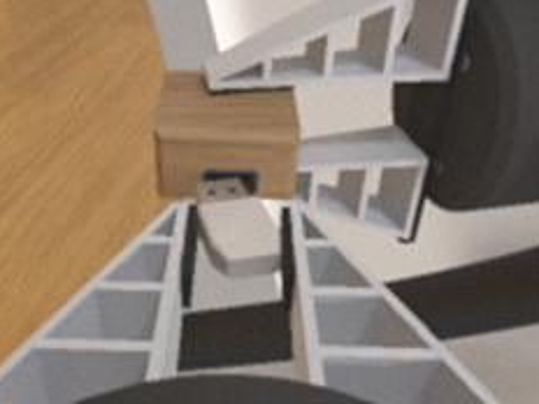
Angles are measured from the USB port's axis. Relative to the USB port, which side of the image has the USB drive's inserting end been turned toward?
Left
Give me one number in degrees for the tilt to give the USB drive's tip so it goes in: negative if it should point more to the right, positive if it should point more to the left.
-16°
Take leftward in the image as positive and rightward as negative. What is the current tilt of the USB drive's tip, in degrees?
16°
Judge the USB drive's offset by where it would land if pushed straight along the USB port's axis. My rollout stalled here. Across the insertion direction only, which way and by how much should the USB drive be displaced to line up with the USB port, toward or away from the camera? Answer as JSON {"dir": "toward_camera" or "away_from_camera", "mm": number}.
{"dir": "away_from_camera", "mm": 2.3}
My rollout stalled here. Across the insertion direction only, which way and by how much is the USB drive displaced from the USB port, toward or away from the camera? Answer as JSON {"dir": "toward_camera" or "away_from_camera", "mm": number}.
{"dir": "toward_camera", "mm": 2.3}
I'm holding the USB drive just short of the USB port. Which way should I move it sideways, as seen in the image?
Right.
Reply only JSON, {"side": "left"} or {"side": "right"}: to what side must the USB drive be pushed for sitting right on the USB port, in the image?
{"side": "right"}
